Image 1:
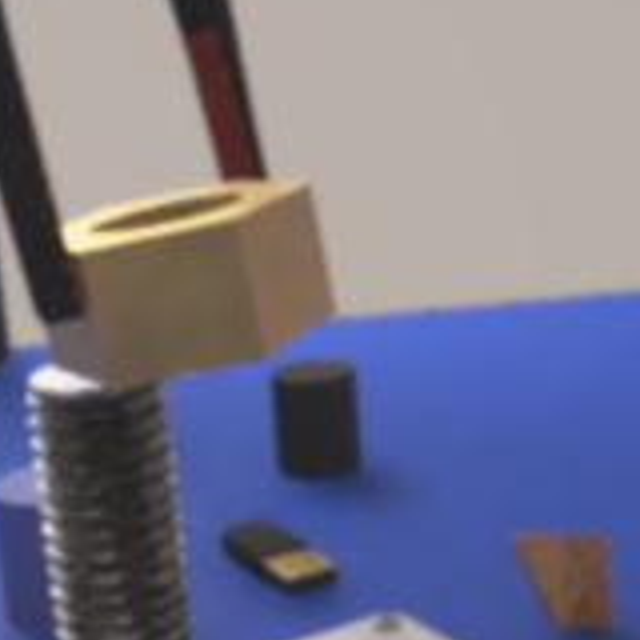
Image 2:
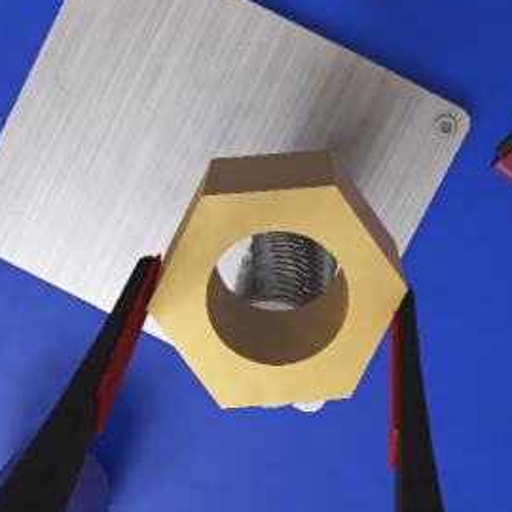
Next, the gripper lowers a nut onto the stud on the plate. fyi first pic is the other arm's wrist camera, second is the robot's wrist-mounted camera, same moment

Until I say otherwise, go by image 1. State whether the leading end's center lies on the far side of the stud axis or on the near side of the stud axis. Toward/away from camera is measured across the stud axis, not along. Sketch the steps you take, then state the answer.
Image 1: leading end at (194, 342), stud at (95, 371)
Image 2: leading end at (279, 250), stud at (268, 354)
Let g be the gap along the axis, d the offset away from image 1's camera, and s the offset to the right in image 1
s ≈ 13.5 mm
In image 1 it looks 2.2 mm out along the axis: 0.97 g + 0.23 d - 0.01 s = 2.2
In image 2 it looks -15.4 mm out along the axis: 0.42 g + 0.73 d - 0.54 s = -15.4
Solving: g = 5.8 mm, d = -14.5 mm
Answer: Near side
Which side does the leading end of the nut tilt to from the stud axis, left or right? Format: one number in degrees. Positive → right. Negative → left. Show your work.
Leading end at (194, 342)
10 mm back along its center line: (177, 266)
If it were straight, that would be at (186, 265)
The difference has a component of 8.9 px left
At about 7.92 px/mm, that's 8.9 / 7.92 = 1.1 mm
Its rear end leans asin(1.1 / 10) = 6° that way, so its leading end points right
Answer: 6
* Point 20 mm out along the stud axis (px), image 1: (78, 229)
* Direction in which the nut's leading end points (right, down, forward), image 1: [0.24, 0.95, 0.18]
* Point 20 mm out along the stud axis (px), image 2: (254, 413)
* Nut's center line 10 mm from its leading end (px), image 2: (278, 277)
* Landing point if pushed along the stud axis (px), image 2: (282, 238)
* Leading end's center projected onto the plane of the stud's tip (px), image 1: (199, 386)
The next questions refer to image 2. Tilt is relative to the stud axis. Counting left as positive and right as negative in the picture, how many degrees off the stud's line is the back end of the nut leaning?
-5°
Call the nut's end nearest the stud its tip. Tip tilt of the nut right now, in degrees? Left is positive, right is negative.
+5°
